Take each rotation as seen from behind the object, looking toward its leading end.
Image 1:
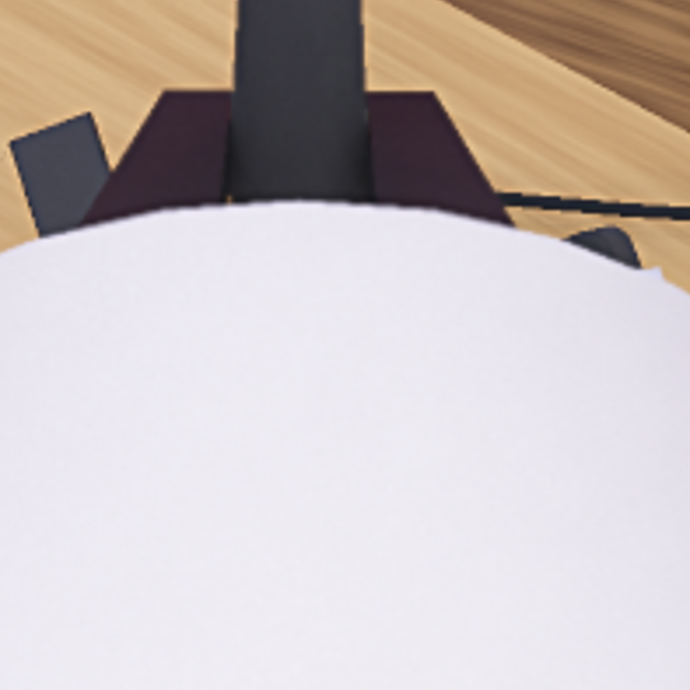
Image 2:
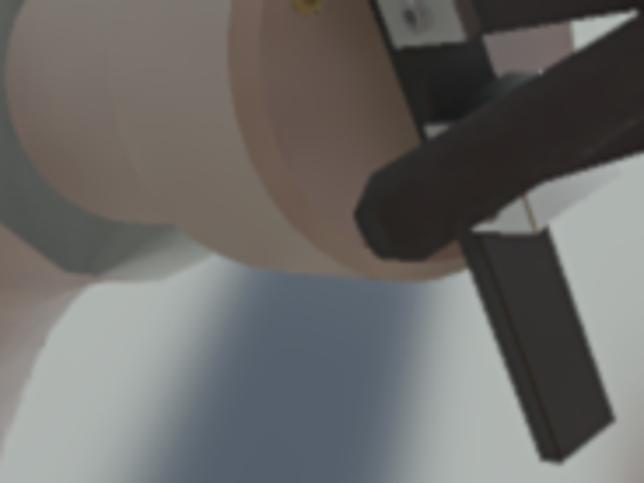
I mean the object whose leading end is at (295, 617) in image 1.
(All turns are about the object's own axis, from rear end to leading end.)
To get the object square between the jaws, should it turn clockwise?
No
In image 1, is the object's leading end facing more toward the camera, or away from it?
Away
